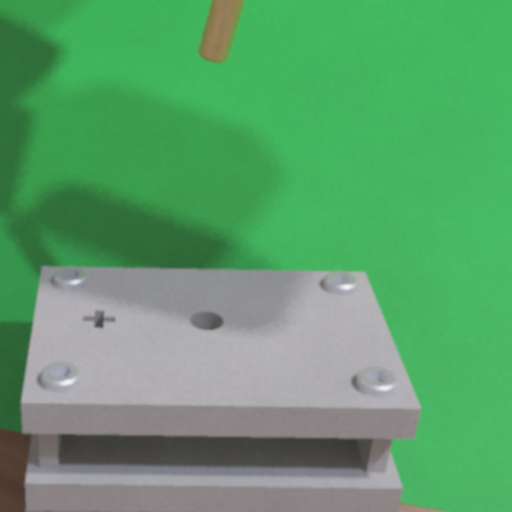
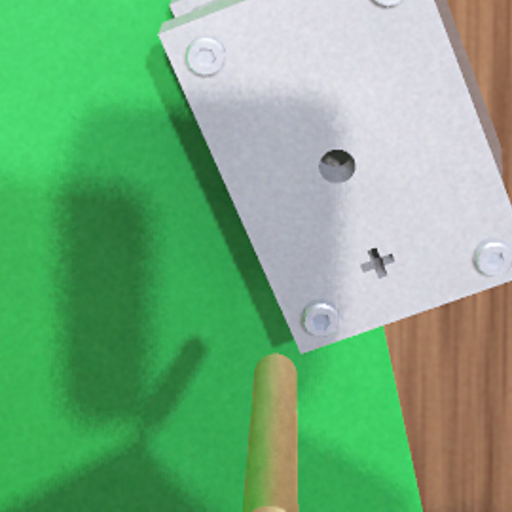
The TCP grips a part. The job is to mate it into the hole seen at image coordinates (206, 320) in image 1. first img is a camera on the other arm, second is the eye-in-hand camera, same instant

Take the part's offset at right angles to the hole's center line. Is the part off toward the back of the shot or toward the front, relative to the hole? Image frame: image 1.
Toward the back
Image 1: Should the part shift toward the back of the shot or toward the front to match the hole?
Toward the front
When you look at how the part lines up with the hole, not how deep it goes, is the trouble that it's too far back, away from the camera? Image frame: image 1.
Yes
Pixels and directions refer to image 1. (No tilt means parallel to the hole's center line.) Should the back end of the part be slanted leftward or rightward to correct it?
It should be slanted leftward.
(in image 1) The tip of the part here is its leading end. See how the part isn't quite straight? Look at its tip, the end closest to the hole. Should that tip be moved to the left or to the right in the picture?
Right
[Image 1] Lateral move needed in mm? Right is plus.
2.1 mm
